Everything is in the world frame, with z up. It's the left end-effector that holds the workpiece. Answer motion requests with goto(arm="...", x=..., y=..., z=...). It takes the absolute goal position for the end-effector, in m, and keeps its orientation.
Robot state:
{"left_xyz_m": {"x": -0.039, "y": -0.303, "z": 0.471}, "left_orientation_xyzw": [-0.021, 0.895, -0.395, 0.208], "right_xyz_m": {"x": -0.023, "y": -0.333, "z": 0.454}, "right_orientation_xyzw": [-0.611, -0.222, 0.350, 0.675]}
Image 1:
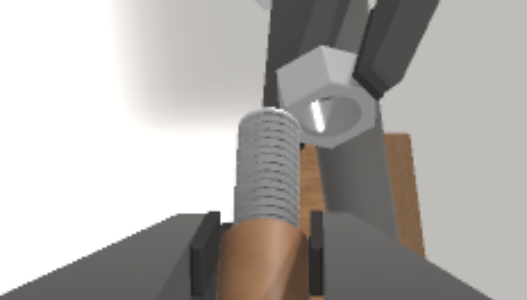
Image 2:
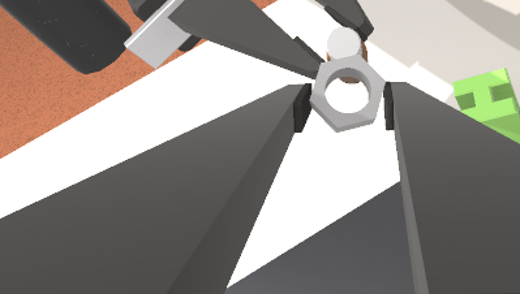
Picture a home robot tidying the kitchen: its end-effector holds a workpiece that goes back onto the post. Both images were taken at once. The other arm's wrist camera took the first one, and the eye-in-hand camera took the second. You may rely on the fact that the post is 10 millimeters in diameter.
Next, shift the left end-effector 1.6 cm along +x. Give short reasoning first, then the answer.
Now at {"x": -0.039, "y": -0.303, "z": 0.471}
Move by {"x": 0.016, "y": 0.000, "z": 0.000}
x: -0.039 + 0.016 = -0.023
y: -0.303 + 0.000 = -0.303
z: 0.471 + 0.000 = 0.471
Answer: goto(arm="left", x=-0.023, y=-0.303, z=0.471)
